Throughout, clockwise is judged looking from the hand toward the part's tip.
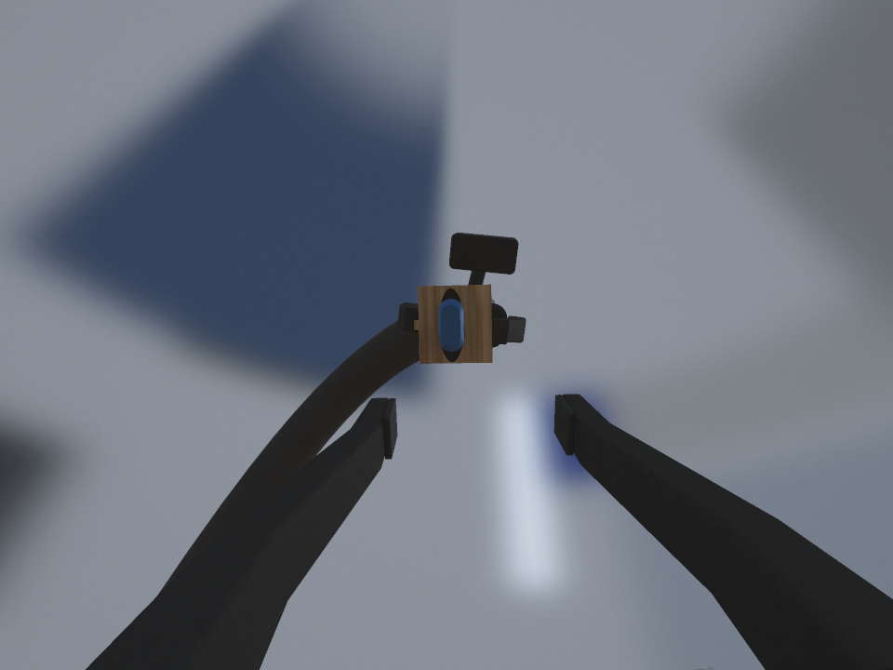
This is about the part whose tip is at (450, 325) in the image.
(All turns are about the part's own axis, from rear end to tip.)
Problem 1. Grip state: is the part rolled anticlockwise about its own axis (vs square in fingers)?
No

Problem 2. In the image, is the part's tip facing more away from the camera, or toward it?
Toward
